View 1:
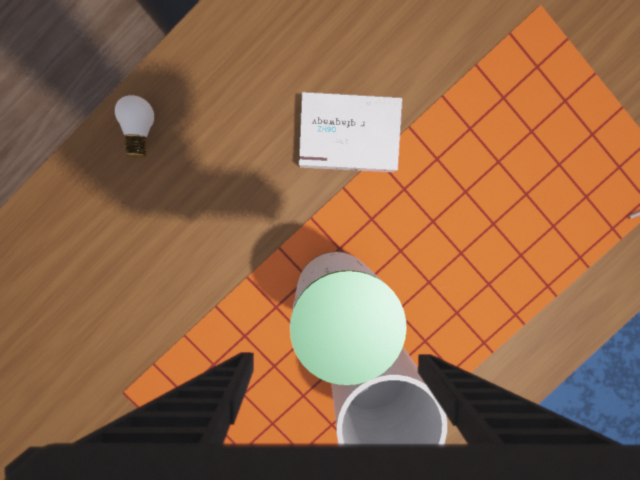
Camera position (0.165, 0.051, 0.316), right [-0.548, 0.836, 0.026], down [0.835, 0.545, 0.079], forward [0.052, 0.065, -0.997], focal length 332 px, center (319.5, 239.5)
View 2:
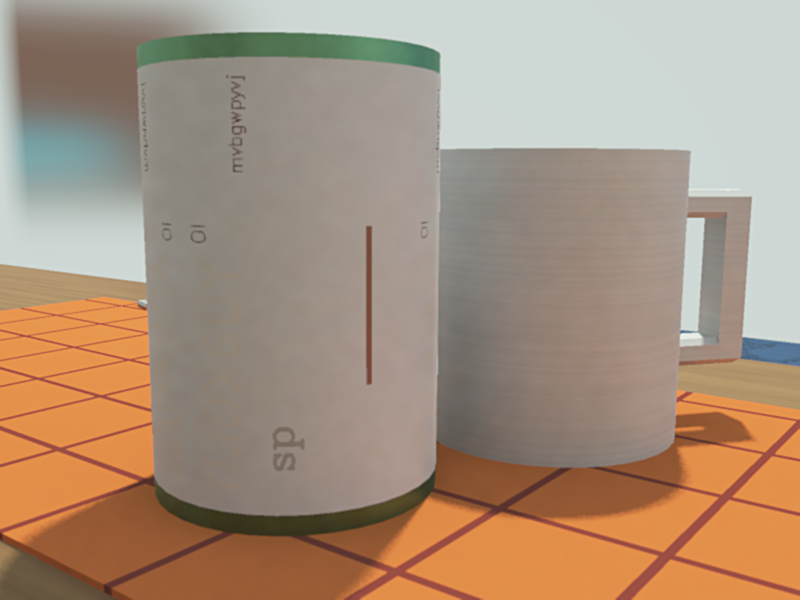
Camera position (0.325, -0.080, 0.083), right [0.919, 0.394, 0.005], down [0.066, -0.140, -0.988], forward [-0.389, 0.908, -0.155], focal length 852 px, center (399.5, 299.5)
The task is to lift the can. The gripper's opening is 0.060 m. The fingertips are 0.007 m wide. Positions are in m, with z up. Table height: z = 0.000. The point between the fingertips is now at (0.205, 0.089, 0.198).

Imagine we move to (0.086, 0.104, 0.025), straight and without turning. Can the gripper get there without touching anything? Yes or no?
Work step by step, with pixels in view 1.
Path of the gripper's tip: (336, 362) to (412, 170)
Height above the table: 0.198 m to 0.025 m
Nothing is in the way.
Answer: Yes

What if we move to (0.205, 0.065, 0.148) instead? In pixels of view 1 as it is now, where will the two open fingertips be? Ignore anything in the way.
(231, 293) and (348, 295)

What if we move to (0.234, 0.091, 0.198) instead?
(217, 428) and (379, 429)

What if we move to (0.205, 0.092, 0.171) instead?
(271, 338) and (404, 340)

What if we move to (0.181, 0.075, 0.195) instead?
(259, 284) and (421, 287)

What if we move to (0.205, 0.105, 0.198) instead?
(291, 384) and (453, 385)

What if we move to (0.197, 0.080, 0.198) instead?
(246, 330) and (411, 332)

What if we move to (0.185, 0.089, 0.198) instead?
(285, 314) and (449, 316)

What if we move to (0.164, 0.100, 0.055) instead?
(325, 245) and (401, 247)
